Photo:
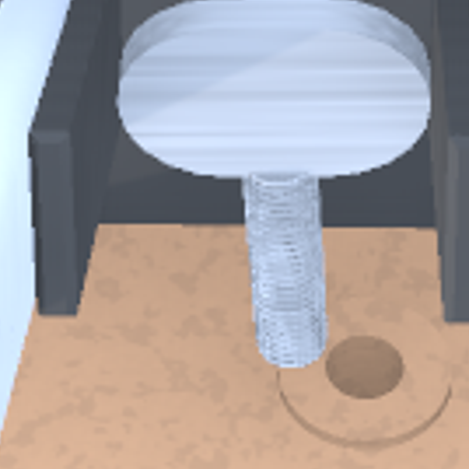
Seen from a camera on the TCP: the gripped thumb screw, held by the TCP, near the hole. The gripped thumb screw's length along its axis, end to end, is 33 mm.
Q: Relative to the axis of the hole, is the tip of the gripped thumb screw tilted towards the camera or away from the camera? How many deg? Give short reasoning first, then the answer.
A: Tip at (291, 340)
30 mm back along its center line: (270, 42)
If it were straight, that would be at (286, 37)
The difference has a component of 4.8 px towards the camera
At about 12.03 px/mm, that's 4.8 / 12.03 = 0.4 mm
Its back end leans asin(0.4 / 30) = 1° that way, so its tip points away from the camera
Answer: 1 degree away
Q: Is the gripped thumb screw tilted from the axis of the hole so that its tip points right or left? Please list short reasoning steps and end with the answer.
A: Tip at (291, 340)
30 mm back along its center line: (270, 42)
If it were straight, that would be at (286, 37)
The difference has a component of 15.6 px left
At about 16.81 px/mm, that's 15.6 / 16.81 = 0.9 mm
Its back end leans asin(0.9 / 30) = 2° that way, so its tip points right
Answer: right
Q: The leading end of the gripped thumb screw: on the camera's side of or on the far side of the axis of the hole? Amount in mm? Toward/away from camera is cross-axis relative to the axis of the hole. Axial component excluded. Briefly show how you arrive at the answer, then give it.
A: Tip at (291, 340), hole at (364, 367)
Gap along the axis ≈ 2.7 mm
Pushed straight in, it lands at (292, 363)
Its miss has a component of 2.6 px away from the camera
Scale that way ≈ 11.72 px/mm
Offset = 2.6 / 11.72 = 0.2 mm
Answer: 0.2 mm to the far side
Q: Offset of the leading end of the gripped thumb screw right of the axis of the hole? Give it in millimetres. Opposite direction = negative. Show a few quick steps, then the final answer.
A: Tip at (291, 340), hole at (364, 367)
Gap along the axis ≈ 2.7 mm
Pushed straight in, it lands at (292, 363)
Its miss has a component of 72.3 px left
Scale that way ≈ 14.33 px/mm
Offset = 72.3 / 14.33 = 5.0 mm
Answer: -5.0
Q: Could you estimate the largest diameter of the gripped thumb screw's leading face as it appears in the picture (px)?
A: 69
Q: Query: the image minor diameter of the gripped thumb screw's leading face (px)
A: 57
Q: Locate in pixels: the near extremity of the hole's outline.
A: (365, 399)
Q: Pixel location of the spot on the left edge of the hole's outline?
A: (325, 366)
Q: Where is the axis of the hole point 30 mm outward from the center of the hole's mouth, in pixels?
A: (370, 71)
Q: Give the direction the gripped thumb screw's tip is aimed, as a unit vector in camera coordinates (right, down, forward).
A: [0.07, 0.70, 0.72]
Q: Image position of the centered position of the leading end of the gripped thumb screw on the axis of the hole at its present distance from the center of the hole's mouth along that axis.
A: (365, 344)
